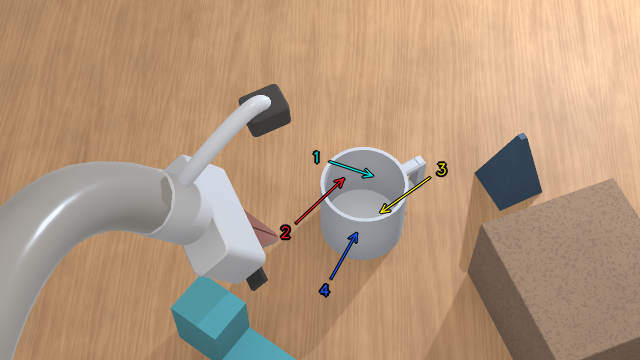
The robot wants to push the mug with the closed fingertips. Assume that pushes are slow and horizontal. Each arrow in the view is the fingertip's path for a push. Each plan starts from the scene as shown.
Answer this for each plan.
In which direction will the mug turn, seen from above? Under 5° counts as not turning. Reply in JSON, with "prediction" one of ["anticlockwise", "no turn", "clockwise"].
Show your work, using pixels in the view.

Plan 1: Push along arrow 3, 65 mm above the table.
Center of mass: (367, 204)
Path: (429, 177) to (381, 212)
Looking along the push, its line passes 29 mm left of the center of mass.
Pushing on the left turns it clockwise.
Answer: {"prediction": "clockwise"}

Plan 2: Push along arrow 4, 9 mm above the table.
Center of mass: (367, 204)
Path: (331, 278) to (356, 233)
The line of the push goes through the center of mass.
That leaves almost no lever to turn it.
Answer: {"prediction": "no turn"}
